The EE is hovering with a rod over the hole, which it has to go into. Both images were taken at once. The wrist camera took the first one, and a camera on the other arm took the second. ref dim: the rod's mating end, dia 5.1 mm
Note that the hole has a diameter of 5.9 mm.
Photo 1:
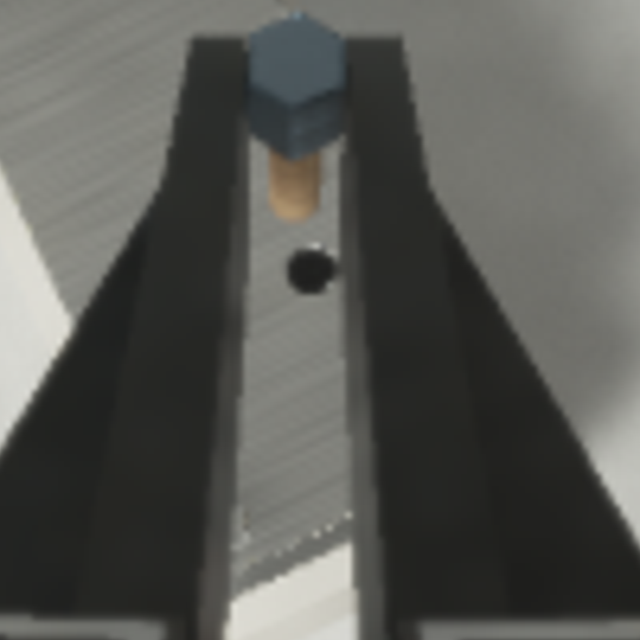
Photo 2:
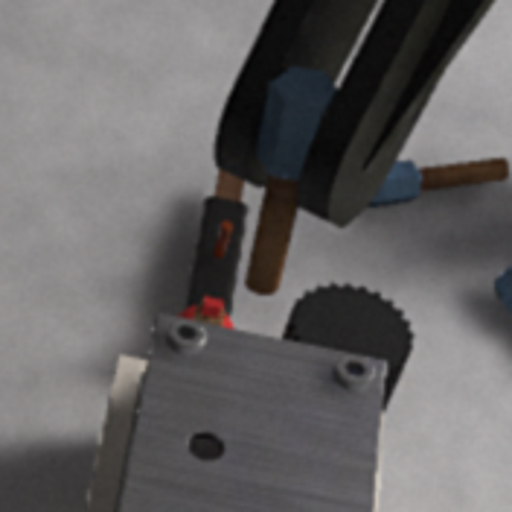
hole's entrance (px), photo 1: (311, 269)
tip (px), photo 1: (295, 197)
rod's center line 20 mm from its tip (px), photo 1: (295, 123)
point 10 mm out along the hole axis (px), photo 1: (306, 242)
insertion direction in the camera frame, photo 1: [0.05, 0.43, 0.90]
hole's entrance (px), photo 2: (205, 446)
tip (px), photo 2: (262, 283)
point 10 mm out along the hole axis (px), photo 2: (218, 405)
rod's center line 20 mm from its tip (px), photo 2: (286, 174)
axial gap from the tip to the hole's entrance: 34 mm
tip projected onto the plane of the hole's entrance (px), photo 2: (214, 432)
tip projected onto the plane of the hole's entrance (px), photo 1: (316, 296)
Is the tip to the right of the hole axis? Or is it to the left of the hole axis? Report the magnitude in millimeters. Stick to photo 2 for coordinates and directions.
1 mm right
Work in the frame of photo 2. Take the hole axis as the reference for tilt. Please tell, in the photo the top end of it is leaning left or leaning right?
left
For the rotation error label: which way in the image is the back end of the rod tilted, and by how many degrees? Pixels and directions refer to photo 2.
Left, 4°
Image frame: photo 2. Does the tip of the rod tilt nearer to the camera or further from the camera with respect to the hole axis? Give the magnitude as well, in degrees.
2° nearer
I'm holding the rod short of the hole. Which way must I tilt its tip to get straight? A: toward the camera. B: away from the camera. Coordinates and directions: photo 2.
B
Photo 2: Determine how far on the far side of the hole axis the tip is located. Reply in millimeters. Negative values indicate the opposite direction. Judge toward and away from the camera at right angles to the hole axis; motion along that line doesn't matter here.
3
